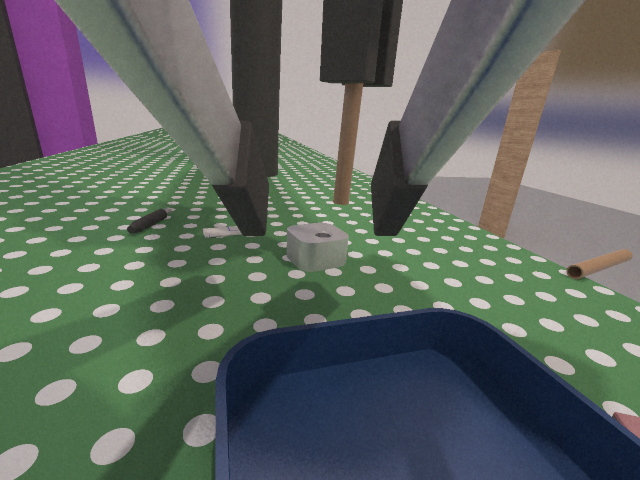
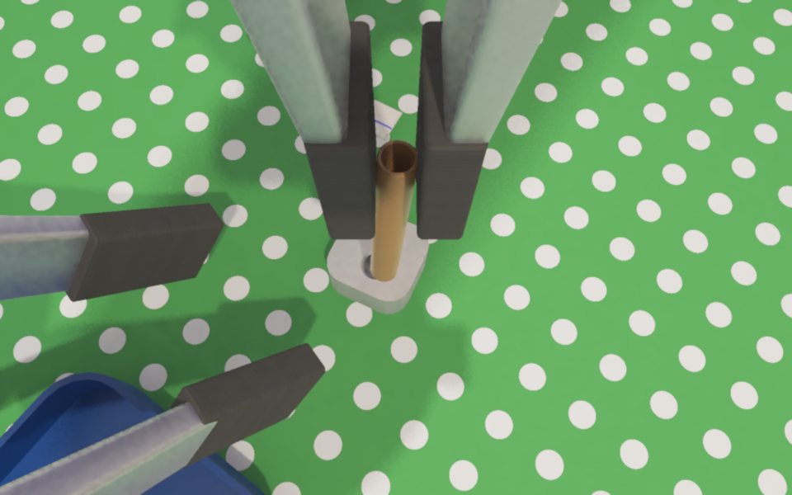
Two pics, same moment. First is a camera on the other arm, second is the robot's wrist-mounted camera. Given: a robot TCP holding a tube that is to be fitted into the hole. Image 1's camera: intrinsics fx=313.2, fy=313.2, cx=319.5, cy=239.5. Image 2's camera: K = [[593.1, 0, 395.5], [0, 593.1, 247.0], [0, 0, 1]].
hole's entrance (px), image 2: (376, 264)
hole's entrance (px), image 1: (323, 234)

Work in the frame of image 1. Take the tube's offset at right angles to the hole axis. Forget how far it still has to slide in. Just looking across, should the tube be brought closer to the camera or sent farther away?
farther away

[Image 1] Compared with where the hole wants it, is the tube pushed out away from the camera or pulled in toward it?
Pulled in
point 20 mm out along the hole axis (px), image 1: (325, 203)
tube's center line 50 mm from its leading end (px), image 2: (391, 206)
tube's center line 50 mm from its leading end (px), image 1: (351, 111)
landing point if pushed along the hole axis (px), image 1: (337, 236)
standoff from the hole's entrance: 21.5 mm

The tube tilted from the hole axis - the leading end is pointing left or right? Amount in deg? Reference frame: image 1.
left, 1 degree
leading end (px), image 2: (384, 268)
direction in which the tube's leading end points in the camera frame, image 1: [-0.09, 0.94, 0.34]

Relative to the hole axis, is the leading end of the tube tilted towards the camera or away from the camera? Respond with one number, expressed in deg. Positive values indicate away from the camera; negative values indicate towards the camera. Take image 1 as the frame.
-2

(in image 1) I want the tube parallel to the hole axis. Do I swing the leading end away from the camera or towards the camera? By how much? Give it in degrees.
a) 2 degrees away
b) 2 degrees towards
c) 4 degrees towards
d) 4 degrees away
a
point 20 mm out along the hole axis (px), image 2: (375, 245)
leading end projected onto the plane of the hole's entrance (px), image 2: (384, 287)

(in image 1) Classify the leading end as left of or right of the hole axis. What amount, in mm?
right, 9.1 mm

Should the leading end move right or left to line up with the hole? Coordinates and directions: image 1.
left
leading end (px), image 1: (340, 202)

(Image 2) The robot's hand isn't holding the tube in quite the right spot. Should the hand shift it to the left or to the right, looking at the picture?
It should shift it to the left.

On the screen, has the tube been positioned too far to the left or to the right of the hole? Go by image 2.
It has been positioned too far to the right.
